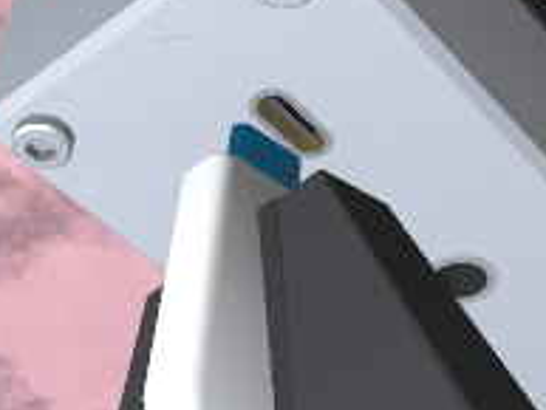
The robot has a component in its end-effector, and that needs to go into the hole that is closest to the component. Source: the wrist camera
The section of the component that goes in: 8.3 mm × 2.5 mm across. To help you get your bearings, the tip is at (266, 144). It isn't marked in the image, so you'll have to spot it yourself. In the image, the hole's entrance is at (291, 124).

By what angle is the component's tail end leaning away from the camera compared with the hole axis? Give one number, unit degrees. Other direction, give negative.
5
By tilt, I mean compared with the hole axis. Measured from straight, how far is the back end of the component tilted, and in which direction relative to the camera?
5°, away from the camera
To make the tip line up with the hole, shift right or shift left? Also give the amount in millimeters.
2 mm right
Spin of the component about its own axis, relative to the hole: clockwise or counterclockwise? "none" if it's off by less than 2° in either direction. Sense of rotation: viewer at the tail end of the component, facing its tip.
counterclockwise
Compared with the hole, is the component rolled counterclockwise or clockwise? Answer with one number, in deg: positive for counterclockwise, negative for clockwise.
9
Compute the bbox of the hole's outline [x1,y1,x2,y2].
[256, 95, 325, 152]
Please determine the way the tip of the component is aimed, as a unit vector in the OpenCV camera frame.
[0.16, -0.74, 0.65]
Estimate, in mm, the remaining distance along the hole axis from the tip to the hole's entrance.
3 mm
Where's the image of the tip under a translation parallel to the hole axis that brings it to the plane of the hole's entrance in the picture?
(266, 124)
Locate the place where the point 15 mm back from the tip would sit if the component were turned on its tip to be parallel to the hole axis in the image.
(264, 260)
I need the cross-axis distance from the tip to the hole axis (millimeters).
2
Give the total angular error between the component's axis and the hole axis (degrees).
7
